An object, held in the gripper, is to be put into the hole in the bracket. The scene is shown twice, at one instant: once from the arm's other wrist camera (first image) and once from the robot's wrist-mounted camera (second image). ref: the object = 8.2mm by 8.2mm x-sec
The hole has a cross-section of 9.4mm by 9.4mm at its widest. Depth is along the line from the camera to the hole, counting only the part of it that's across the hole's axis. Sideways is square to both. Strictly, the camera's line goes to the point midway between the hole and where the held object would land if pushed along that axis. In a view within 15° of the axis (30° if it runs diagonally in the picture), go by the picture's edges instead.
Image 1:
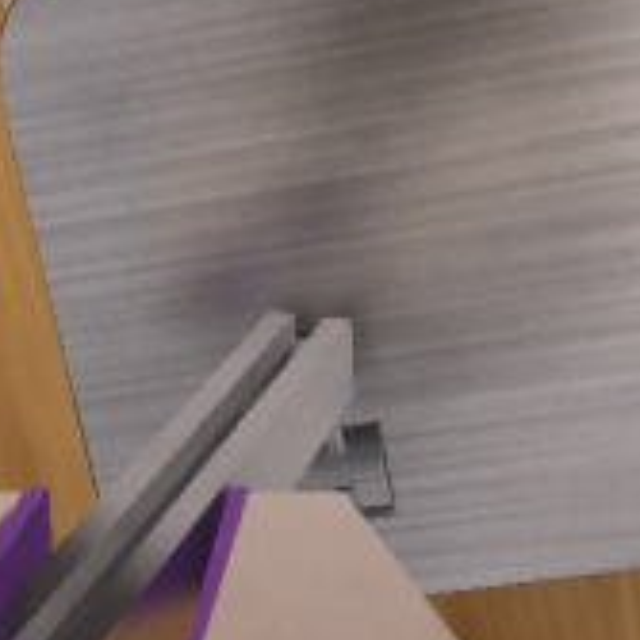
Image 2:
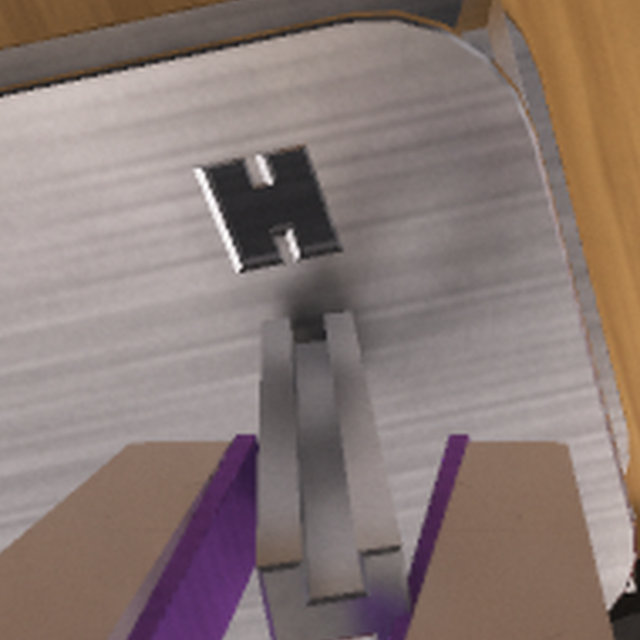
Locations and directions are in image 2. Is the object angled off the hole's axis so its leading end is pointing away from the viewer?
Yes

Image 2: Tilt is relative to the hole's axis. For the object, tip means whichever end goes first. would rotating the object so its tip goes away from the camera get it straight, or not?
no

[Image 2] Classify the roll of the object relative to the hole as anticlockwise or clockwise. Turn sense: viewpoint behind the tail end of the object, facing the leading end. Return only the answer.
Clockwise

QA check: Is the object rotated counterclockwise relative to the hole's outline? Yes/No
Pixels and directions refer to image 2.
No

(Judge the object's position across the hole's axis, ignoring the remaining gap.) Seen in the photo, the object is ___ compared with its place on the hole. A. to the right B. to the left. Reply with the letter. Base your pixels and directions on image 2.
A

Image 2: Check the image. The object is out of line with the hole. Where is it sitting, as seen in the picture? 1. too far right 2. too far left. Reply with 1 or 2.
1

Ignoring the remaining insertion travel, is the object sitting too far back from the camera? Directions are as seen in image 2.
Yes.

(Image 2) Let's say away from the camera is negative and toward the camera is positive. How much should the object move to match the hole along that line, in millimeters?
+10.6 mm

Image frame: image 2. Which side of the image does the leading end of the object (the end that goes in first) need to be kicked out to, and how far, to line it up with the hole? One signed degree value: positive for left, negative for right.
-6°

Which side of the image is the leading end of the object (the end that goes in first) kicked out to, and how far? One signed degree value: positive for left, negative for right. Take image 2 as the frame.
6°
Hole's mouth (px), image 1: (338, 475)
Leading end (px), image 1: (313, 353)
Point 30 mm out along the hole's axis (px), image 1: (297, 611)
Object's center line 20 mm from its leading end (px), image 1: (236, 451)
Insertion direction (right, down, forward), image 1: [0.09, -0.28, 0.95]
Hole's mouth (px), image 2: (270, 210)
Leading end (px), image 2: (313, 357)
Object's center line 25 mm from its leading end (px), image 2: (323, 445)
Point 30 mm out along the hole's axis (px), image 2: (193, 350)
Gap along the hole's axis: 2.9 mm
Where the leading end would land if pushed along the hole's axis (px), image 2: (318, 344)
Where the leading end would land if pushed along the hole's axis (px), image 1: (316, 345)
